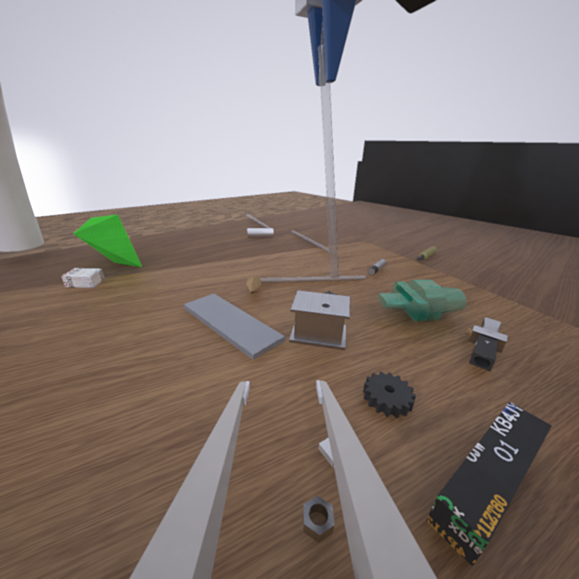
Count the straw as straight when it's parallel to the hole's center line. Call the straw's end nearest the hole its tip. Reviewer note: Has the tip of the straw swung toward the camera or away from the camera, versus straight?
The tip has swung 4° toward the camera.
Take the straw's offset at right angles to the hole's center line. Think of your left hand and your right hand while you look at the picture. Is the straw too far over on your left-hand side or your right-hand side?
It's too far over on the right-hand side.
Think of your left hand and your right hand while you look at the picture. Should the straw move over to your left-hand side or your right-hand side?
It should move over to the left-hand side.
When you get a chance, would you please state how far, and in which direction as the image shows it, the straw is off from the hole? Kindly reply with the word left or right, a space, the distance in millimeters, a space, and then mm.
right 4.5 mm
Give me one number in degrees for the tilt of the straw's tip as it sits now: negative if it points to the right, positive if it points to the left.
-9°
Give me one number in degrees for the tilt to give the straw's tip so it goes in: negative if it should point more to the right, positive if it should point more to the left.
+9°
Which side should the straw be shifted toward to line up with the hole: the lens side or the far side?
the far side
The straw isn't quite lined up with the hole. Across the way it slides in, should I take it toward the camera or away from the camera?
away
